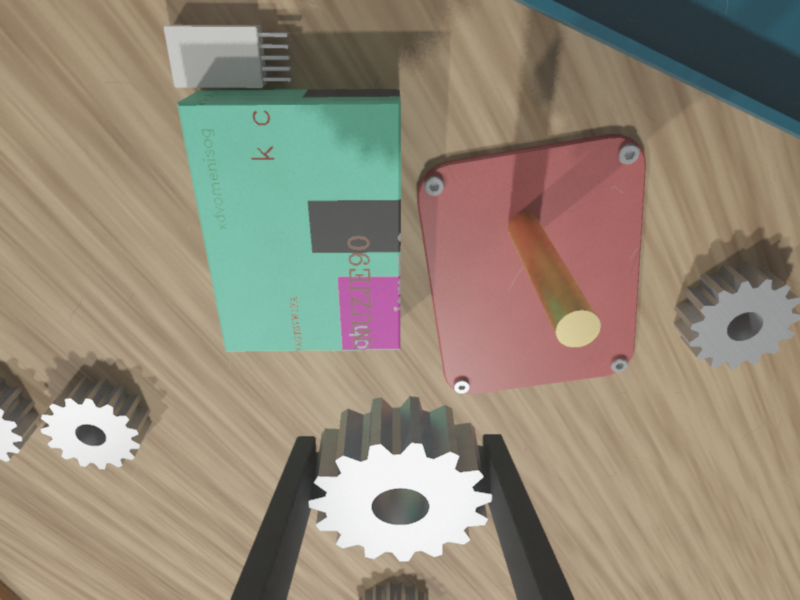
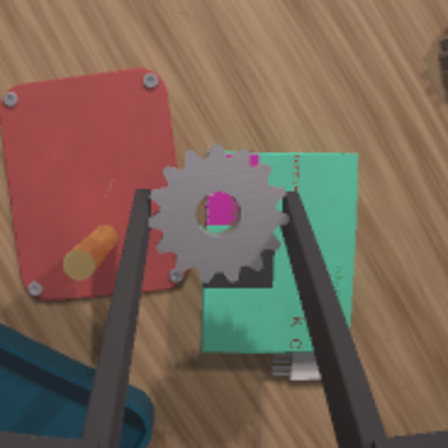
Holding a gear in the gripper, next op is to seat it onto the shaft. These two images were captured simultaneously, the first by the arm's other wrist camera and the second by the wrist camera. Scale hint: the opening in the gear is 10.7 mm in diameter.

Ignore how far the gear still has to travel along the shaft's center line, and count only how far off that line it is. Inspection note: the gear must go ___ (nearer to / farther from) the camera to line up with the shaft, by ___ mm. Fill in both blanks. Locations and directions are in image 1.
Nearer to, 8.4 mm
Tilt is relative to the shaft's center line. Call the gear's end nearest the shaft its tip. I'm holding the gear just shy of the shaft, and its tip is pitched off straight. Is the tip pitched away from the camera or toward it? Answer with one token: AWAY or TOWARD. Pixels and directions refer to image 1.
TOWARD
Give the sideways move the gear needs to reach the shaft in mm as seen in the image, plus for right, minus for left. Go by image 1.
+41.0 mm
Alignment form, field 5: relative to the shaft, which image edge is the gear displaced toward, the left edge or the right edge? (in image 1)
Left edge
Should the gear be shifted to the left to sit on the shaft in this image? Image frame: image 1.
No
